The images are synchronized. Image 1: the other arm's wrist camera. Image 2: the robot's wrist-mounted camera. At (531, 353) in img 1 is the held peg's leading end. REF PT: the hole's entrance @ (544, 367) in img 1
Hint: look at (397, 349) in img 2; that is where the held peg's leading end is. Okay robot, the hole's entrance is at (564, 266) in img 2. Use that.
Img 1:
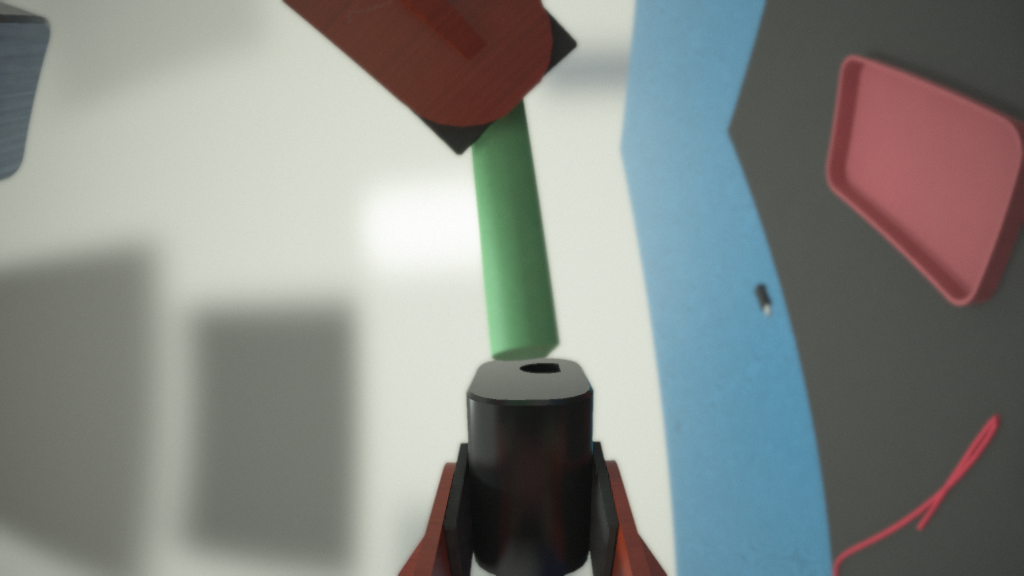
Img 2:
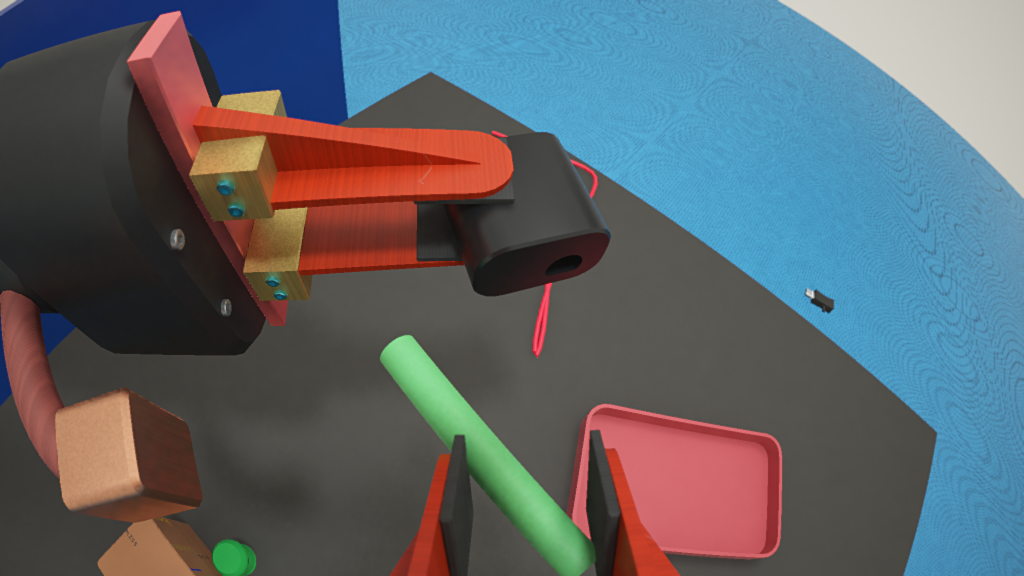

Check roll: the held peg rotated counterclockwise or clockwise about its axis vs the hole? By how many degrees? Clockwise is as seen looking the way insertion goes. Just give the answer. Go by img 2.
10° counterclockwise
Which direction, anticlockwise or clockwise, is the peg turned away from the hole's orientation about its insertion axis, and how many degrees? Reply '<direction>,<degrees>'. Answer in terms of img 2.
anticlockwise,10
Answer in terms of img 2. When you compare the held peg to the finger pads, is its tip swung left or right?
Left
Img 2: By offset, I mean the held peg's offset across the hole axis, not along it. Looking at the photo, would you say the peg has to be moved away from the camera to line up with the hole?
Yes
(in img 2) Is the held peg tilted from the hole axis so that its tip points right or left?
Left
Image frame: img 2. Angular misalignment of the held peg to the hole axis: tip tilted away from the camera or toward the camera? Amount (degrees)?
1° away
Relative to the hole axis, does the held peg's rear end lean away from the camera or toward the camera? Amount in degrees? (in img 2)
1° toward
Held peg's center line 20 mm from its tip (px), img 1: (511, 197)
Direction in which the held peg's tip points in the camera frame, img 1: [0.11, 0.95, -0.30]
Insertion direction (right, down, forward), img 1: [0.02, 1.00, 0.06]
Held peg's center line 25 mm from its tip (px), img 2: (464, 433)
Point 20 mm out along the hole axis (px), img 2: (593, 333)
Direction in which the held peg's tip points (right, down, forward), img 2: [-0.65, -0.65, 0.39]
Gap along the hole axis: 12.2 mm
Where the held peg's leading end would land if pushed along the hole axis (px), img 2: (385, 304)
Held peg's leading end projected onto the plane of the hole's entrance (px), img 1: (532, 451)
